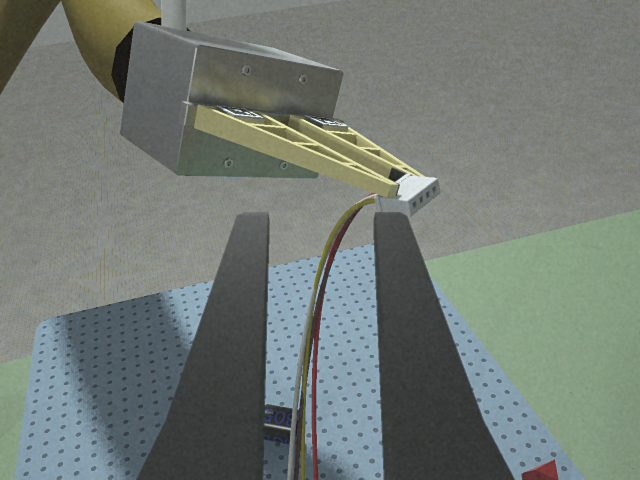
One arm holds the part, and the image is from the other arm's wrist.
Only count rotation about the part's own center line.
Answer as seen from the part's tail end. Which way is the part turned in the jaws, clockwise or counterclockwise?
clockwise

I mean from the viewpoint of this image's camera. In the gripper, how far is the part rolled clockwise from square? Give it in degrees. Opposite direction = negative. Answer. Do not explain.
-26

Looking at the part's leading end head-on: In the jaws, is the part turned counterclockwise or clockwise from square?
counterclockwise
